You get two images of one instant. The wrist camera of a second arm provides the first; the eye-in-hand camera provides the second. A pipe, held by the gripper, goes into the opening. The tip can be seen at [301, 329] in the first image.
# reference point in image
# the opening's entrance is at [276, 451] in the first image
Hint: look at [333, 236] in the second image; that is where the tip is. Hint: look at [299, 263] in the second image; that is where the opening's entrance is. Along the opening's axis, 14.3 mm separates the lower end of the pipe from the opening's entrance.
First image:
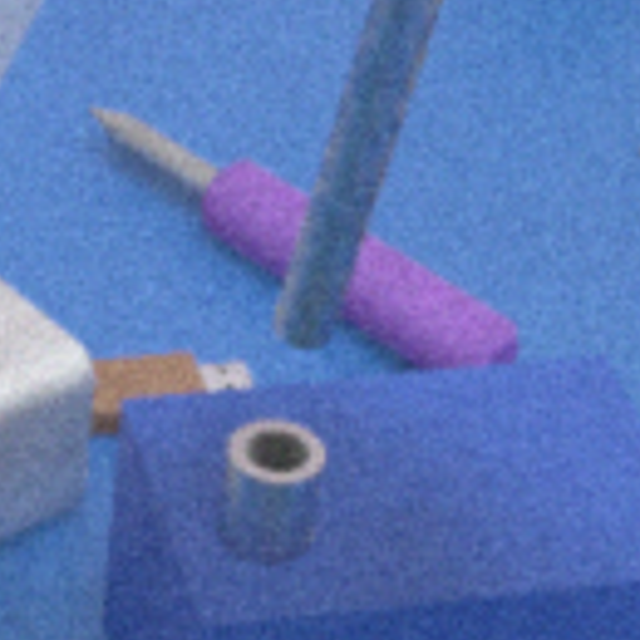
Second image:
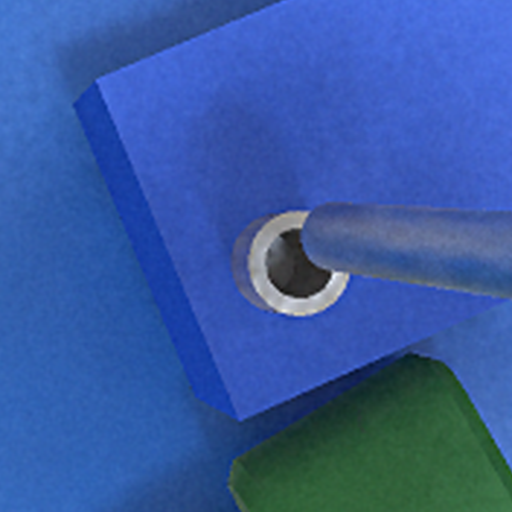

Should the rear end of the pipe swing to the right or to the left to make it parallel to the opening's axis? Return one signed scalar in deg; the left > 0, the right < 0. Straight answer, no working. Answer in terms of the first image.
7
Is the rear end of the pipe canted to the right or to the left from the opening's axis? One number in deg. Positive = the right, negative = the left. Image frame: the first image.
7
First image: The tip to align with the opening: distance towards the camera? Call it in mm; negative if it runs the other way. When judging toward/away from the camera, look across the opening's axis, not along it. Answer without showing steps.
2
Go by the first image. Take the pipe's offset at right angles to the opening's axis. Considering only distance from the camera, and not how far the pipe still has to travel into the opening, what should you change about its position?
Move it closer to the camera
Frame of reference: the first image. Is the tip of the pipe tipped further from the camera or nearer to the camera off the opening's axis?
Further
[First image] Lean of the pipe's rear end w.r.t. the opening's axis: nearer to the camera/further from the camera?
Nearer
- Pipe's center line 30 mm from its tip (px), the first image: [378, 91]
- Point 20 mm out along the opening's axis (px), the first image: [299, 297]
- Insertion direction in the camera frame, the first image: [-0.04, 0.72, 0.70]
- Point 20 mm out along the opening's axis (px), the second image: [339, 264]
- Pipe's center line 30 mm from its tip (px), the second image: [458, 249]
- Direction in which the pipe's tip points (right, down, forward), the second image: [-0.21, 0.08, 0.97]
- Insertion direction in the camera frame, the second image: [-0.09, 0.13, 0.99]
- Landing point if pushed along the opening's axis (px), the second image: [305, 237]
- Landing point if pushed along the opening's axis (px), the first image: [285, 437]
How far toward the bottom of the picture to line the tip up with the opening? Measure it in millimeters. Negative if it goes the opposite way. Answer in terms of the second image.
3
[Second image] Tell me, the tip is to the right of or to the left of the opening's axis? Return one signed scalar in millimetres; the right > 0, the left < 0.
1
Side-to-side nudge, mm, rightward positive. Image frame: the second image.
-1 mm
